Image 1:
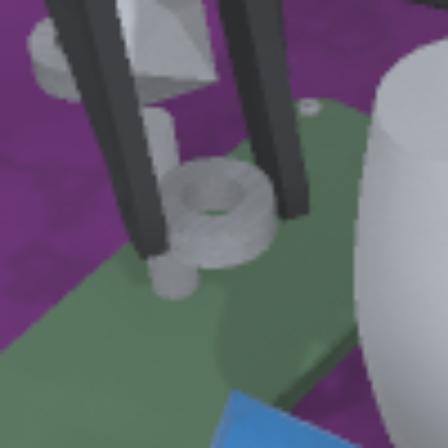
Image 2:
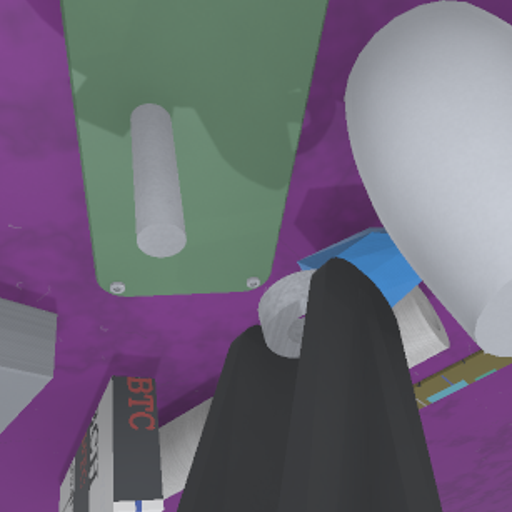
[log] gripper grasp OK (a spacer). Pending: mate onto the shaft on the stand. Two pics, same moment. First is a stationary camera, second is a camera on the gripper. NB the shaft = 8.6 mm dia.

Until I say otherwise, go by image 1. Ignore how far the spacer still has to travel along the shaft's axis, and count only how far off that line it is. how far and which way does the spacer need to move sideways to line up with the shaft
8.6 mm left

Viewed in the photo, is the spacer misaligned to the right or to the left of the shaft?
Right

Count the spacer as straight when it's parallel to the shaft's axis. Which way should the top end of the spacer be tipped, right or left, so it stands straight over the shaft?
It should be tipped left.

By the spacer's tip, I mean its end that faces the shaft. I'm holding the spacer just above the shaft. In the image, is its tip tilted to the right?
No

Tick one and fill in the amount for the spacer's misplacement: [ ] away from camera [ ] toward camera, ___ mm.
Toward camera, 33.7 mm

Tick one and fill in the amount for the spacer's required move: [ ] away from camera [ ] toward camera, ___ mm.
Away from camera, 33.7 mm
